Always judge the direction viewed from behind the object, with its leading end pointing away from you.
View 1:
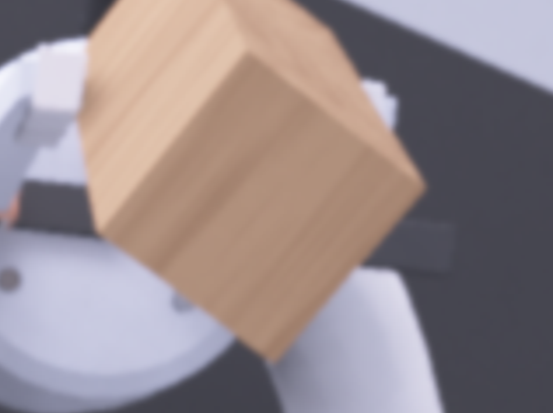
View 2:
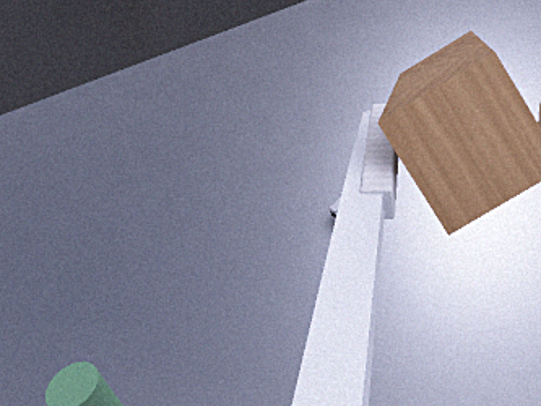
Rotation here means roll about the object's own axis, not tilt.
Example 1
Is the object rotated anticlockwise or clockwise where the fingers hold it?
Anticlockwise
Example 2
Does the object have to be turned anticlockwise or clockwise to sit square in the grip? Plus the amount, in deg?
Clockwise, 30°
